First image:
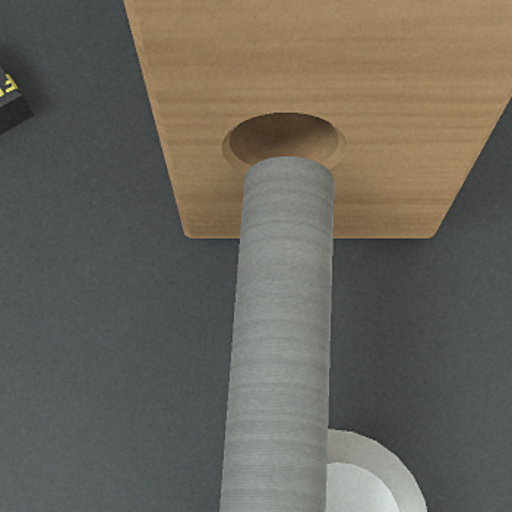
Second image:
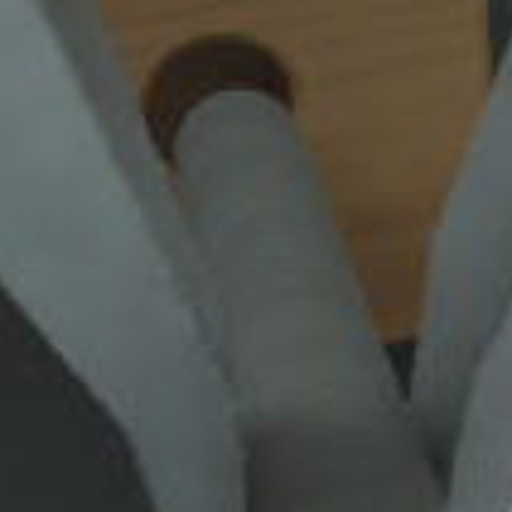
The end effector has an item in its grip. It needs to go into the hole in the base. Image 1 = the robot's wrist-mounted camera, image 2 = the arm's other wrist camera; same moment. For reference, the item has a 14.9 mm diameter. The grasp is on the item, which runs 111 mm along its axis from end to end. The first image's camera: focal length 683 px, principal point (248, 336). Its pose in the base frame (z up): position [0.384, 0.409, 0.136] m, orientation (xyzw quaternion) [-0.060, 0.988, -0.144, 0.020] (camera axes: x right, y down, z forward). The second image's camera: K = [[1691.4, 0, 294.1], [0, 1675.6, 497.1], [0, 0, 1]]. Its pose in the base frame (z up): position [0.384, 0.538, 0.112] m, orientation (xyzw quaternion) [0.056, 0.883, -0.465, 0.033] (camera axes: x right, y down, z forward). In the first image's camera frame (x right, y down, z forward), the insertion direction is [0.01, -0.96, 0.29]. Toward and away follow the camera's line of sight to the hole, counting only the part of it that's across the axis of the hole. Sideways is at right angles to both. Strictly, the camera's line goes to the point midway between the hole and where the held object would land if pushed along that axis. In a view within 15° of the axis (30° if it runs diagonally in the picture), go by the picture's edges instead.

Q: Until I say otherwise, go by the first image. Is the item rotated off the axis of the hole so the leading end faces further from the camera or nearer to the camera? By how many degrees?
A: 2° further

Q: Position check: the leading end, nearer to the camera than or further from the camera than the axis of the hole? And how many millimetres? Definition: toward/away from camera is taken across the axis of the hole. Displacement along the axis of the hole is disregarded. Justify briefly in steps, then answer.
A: The first image: leading end at (289, 182), hole at (283, 149)
The second image: leading end at (238, 151), hole at (222, 117)
Let g be the gap along the axis, d the offset away from the first image's camera, and s the offset to the right in the first image
s ≈ 0.8 mm
In the first image it looks 5.2 mm out along the axis: 0.85 g + 0.53 d = 5.2
In the second image it looks 4.3 mm out along the axis: 0.37 g + 0.91 d + 0.19 s = 4.3
Solving: g = 4.4 mm, d = 2.8 mm
=> 2.8 mm further

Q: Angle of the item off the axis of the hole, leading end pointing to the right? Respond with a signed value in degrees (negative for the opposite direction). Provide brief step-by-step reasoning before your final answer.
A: Leading end at (289, 182)
50 mm back along its center line: (273, 489)
If it were straight, that would be at (291, 491)
The difference has a component of 17.5 px to the left
At about 6.99 px/mm, that's 17.5 / 6.99 = 2.5 mm
Its rear end leans asin(2.5 / 50) = 3° that way, so its leading end points to the right
=> +3
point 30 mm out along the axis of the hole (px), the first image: (284, 324)
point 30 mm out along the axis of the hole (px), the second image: (264, 219)
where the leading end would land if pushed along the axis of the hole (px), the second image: (232, 137)
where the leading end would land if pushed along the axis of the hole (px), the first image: (289, 158)

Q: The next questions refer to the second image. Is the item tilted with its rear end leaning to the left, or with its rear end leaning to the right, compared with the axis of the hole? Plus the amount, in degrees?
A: 2° left

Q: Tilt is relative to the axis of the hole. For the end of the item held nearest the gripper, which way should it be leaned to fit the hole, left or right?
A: right
